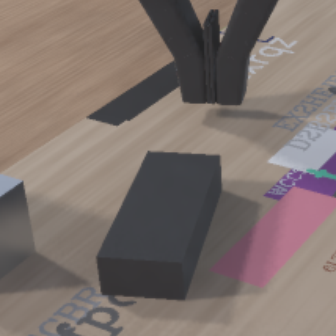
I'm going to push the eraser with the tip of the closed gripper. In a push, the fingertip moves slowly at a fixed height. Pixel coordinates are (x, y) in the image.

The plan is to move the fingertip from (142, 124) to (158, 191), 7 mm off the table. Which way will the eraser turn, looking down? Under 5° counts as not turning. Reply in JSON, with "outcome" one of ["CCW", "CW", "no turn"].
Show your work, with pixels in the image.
In the image, it goes mostly down.
The center of mass is at (164, 220).
The push's line passes through the center of mass.
Pushing down, through the center of mass, slides it with almost no turn.
Answer: {"outcome": "no turn"}
